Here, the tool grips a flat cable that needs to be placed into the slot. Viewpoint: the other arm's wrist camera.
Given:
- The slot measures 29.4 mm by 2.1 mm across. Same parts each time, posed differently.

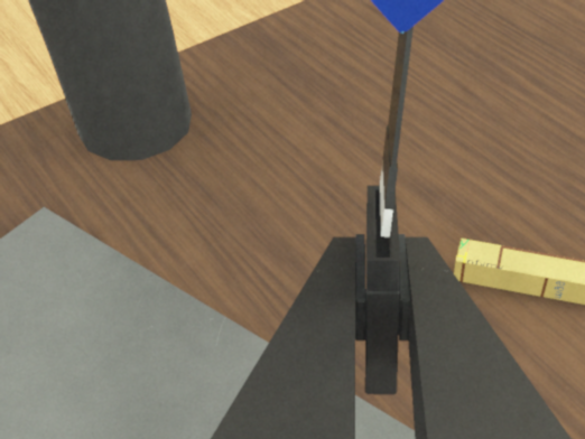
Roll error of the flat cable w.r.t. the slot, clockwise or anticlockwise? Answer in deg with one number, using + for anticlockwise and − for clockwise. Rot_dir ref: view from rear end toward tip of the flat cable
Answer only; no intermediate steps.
0
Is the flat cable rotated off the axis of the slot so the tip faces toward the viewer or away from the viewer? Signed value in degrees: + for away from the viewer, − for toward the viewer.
-5
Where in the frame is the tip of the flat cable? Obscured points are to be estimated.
(384,206)
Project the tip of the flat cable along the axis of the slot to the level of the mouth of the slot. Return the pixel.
(383,231)
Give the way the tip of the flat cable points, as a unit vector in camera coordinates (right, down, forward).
[-0.10, 0.93, 0.36]

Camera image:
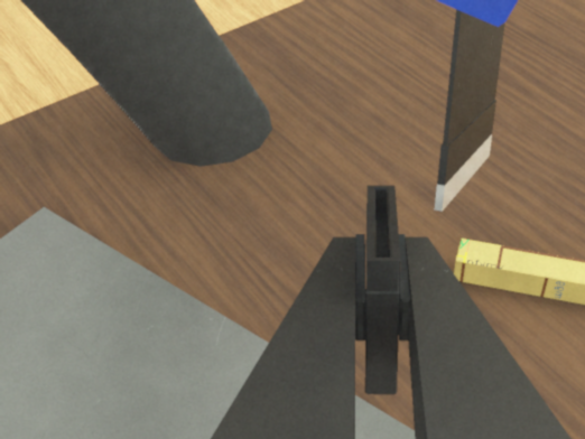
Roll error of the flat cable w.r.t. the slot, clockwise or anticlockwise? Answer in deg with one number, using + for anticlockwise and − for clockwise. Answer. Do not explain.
-21
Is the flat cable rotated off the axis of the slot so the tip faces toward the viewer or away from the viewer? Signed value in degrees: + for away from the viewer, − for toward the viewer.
1
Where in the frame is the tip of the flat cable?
(464,180)
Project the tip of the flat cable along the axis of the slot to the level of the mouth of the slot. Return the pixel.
(461,218)
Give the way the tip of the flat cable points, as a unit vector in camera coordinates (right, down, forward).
[-0.05, 0.89, 0.45]
